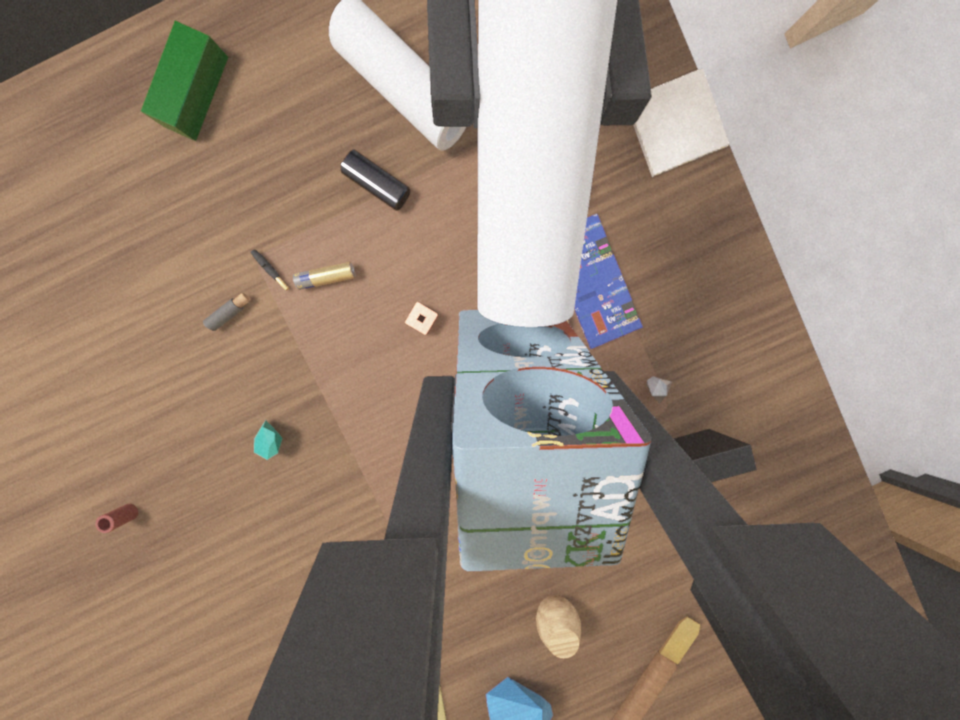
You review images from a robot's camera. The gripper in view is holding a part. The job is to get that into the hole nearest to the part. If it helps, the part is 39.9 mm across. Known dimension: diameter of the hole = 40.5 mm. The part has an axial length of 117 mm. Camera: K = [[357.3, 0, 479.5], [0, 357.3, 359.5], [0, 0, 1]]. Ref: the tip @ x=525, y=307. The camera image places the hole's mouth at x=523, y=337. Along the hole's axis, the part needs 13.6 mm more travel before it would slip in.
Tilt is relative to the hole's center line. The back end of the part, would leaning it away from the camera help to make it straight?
Yes
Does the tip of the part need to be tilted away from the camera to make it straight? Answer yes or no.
no
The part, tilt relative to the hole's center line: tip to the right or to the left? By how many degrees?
1° left
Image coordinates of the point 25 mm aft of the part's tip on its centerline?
x=529, y=246
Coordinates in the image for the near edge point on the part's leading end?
x=524, y=326
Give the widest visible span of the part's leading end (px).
95
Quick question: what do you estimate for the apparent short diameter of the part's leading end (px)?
33
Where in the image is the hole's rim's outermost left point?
x=478, y=335
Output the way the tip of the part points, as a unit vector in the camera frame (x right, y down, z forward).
[-0.01, 0.88, 0.48]
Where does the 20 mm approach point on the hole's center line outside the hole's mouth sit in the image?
x=525, y=292
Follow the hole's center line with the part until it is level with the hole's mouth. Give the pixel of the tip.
x=523, y=337
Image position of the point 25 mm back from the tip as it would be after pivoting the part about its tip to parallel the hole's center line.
x=527, y=246
